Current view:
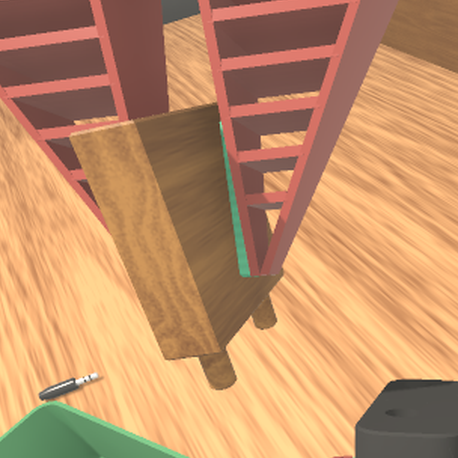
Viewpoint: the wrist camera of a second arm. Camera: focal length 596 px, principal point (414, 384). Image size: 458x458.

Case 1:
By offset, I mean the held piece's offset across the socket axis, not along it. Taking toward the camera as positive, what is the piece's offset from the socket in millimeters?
-11 mm

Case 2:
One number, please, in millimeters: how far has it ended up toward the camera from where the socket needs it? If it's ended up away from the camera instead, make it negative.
-11 mm

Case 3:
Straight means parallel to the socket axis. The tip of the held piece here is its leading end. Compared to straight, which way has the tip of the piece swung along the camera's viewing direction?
Away from the camera

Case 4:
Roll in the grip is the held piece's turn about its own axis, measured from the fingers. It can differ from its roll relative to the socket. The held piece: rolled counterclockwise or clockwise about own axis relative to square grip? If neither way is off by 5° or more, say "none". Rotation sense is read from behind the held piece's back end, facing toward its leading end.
none

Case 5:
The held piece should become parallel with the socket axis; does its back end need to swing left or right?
right

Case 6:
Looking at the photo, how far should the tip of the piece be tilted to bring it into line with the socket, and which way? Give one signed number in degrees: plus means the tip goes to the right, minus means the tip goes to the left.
-14.1°

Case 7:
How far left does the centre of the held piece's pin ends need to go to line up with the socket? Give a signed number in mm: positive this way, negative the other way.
-31

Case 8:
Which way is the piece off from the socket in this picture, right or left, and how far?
Left, 31 mm

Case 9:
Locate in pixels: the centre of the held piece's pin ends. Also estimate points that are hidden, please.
(247, 352)

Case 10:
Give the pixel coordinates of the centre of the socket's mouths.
(410, 397)

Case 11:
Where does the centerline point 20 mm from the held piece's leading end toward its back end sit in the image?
(213, 255)

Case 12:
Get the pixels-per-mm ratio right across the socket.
5.2

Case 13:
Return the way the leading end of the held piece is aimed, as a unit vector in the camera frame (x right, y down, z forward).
[0.18, 0.86, 0.47]

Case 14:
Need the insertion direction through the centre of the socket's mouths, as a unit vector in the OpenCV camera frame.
[-0.02, 0.98, 0.18]

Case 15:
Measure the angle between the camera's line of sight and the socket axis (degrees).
78.2

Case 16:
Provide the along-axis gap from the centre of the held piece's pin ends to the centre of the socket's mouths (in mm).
7

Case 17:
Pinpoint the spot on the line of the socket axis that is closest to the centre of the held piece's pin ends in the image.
(411, 360)

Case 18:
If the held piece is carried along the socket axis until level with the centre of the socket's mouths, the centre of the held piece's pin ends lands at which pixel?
(249, 387)

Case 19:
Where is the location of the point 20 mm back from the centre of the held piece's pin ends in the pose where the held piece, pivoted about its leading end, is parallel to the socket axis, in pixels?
(244, 249)

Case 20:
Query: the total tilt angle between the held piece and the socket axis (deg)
21.4
